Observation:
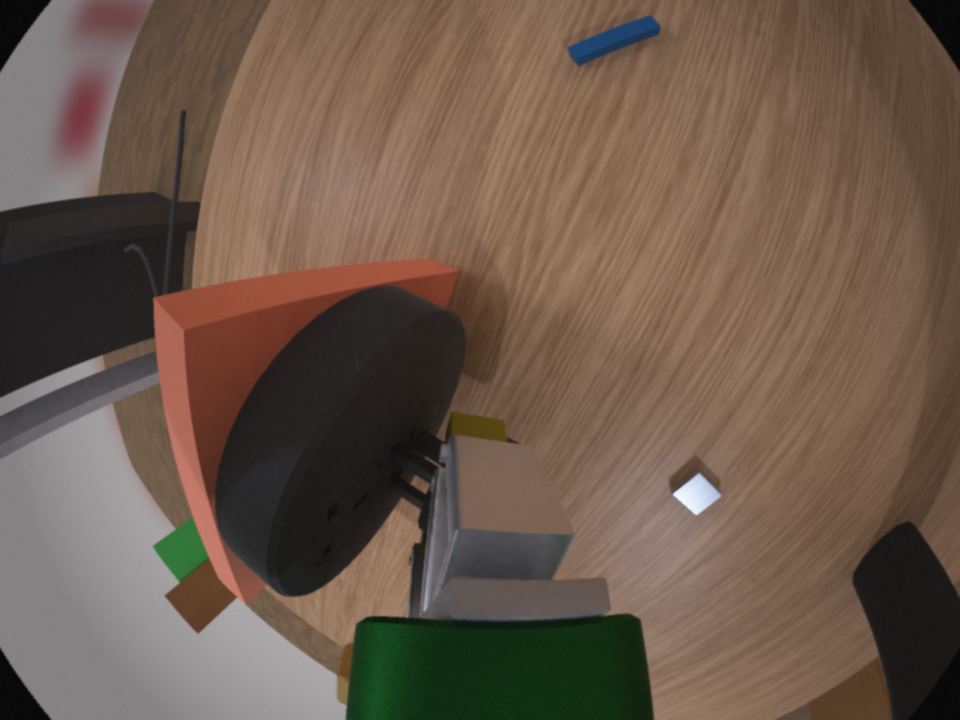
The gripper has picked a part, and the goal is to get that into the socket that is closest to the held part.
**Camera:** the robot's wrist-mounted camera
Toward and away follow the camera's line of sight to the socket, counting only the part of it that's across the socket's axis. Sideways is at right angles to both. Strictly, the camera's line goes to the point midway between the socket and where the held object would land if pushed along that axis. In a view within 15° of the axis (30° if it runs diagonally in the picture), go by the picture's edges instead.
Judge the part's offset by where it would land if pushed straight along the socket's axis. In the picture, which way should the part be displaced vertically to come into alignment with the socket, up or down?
Up
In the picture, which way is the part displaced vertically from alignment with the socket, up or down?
Down
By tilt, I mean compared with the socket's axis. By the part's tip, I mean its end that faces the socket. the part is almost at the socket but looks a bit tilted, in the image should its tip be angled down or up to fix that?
its tip should be angled down.
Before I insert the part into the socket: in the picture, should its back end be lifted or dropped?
Lifted
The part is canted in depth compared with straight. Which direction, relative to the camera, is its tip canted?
Away from the camera
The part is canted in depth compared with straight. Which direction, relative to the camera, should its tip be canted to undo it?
Toward the camera
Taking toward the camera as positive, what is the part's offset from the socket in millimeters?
14 mm
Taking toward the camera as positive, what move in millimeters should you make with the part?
-14 mm
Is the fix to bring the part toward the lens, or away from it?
Away from the lens, 14 mm.
